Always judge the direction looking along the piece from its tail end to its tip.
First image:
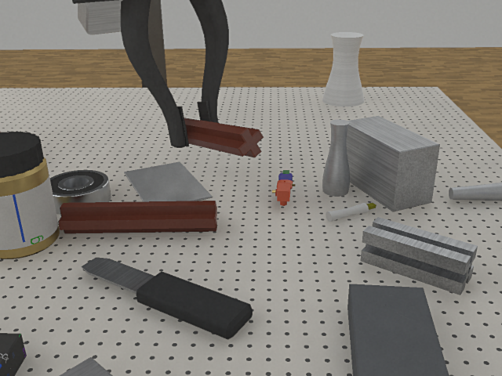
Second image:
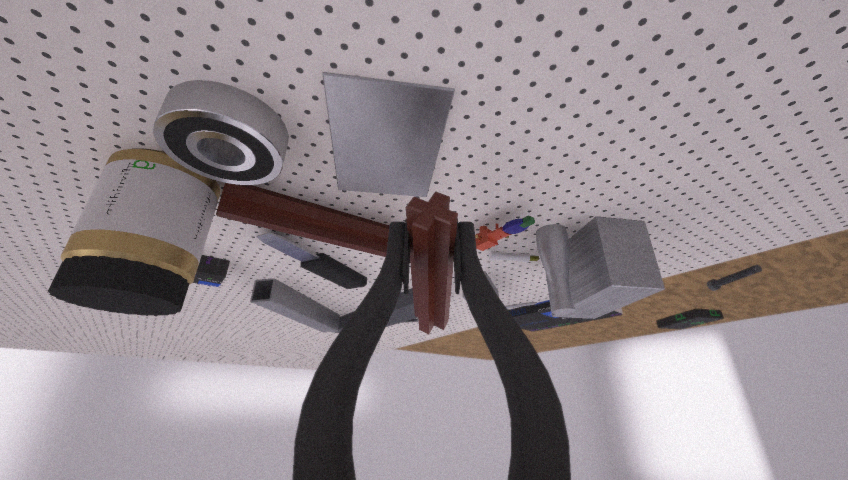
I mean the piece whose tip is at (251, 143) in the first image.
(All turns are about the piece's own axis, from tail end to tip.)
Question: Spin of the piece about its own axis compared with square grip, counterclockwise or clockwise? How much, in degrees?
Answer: Clockwise, 27 deg

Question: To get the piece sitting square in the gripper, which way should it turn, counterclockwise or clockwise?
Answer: Counterclockwise
